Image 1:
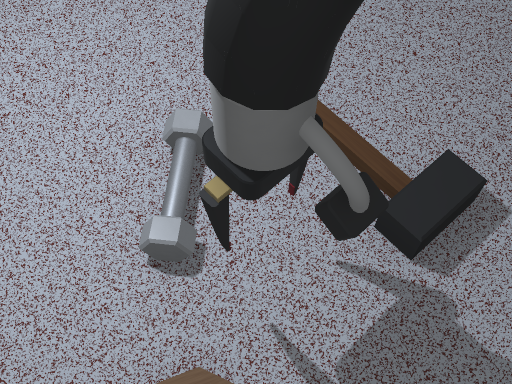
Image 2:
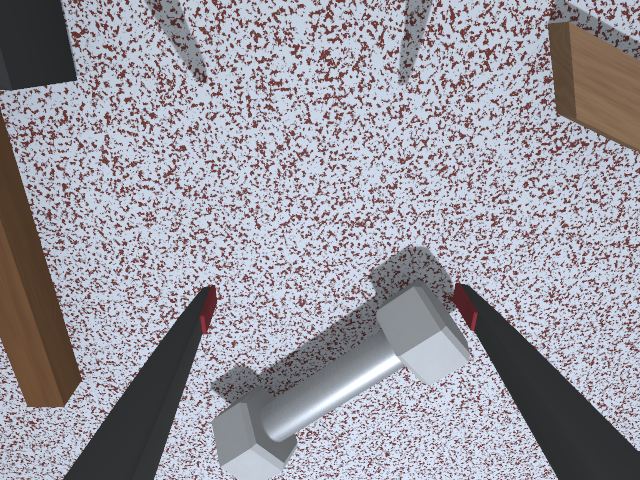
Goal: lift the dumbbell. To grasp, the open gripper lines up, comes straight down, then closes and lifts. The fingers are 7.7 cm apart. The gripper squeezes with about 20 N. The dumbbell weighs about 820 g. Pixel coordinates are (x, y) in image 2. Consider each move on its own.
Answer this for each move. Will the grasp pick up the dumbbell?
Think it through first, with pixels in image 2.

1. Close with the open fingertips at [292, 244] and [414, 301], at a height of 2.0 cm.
Way in: a finger hits the dumbbell at [427, 338].
Answer: No.

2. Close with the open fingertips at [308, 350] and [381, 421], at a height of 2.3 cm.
Way in: clear.
The fingers overlap it by 1.3 cm from their tips.
Width at the pads: 2.4 cm
Once gripped, the pads press on it head-on.
Weight: about 820 g
Center of mass: [333, 385], 0.5 cm horizontally from the middle of where it's gripped
The pads can hold that.
Answer: Yes.
